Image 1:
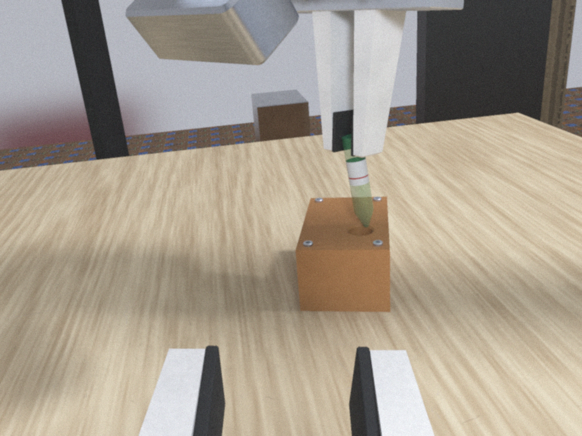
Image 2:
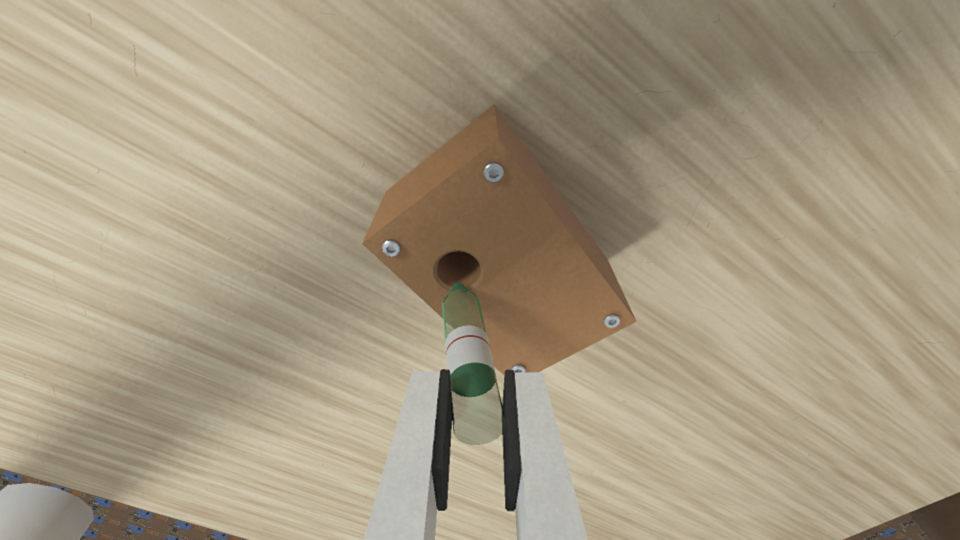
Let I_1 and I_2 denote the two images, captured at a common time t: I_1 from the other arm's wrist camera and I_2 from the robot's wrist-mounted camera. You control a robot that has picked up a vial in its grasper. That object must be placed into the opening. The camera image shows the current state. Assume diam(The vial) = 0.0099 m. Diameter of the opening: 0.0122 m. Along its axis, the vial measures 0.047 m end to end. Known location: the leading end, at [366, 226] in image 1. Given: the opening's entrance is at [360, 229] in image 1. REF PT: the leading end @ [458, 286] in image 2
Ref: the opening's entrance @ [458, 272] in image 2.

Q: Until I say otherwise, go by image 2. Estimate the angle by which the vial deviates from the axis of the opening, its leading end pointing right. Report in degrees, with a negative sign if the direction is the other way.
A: -7

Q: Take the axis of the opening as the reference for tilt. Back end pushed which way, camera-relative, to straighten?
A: Away from the camera.

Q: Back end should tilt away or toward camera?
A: away

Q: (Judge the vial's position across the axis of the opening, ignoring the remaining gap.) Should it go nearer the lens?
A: Yes

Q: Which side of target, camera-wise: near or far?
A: Far.
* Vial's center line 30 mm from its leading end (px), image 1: [357, 170]
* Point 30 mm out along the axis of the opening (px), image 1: [358, 173]
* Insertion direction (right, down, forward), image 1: [0.08, 0.92, 0.39]
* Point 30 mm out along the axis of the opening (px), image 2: [452, 350]
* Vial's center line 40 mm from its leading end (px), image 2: [475, 396]
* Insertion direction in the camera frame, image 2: [0.00, -0.55, 0.83]
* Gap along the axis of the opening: 0.3 mm
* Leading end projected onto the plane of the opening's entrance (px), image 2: [458, 285]
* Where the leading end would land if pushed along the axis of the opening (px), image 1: [366, 227]
